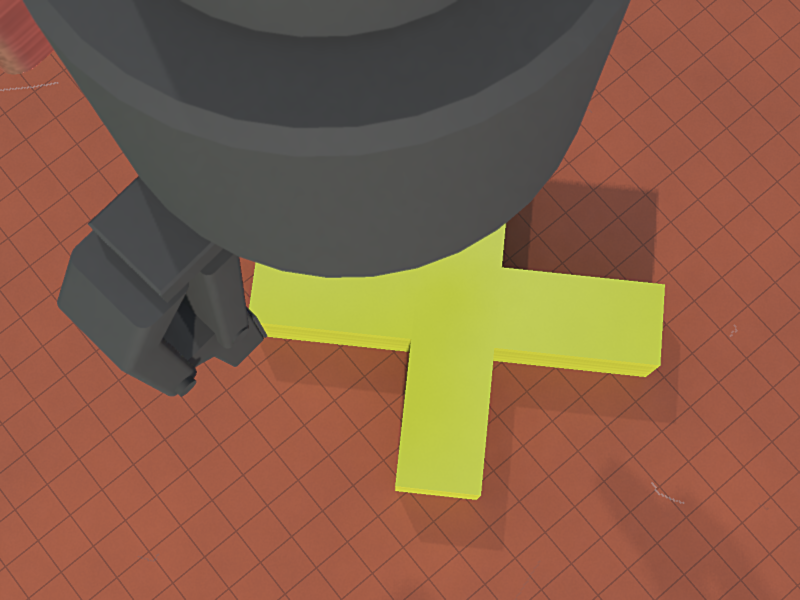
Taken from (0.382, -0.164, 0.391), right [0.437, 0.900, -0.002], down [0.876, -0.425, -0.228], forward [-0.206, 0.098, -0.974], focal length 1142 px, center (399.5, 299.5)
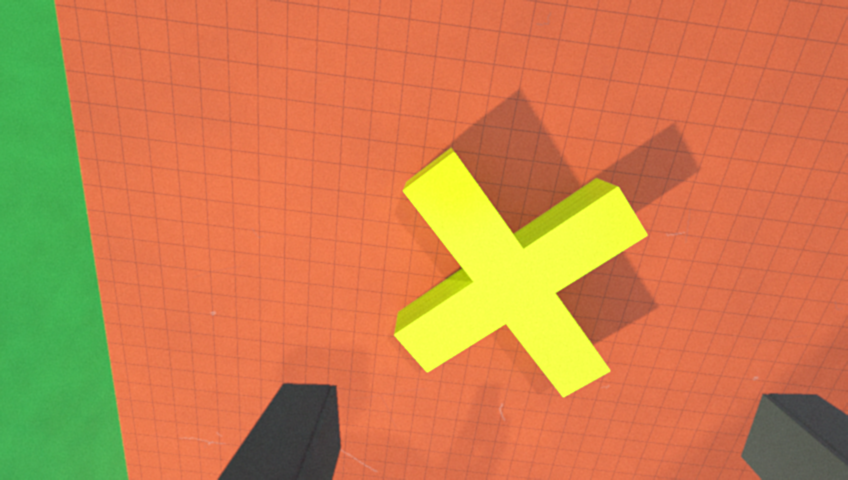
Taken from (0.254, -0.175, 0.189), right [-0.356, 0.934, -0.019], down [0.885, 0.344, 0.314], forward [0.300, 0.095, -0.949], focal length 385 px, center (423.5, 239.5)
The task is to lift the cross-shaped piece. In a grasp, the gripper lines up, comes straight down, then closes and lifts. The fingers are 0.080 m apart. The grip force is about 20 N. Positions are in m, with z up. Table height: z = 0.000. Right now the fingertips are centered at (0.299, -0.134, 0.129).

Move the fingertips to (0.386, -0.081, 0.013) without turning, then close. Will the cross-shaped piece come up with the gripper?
No

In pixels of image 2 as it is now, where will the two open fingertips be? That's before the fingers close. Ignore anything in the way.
(430, 404) and (573, 407)

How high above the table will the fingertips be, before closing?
0.013 m

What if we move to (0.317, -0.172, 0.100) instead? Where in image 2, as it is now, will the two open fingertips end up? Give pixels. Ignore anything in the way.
(210, 343) and (504, 349)

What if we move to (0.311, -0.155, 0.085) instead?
(295, 319) and (555, 323)
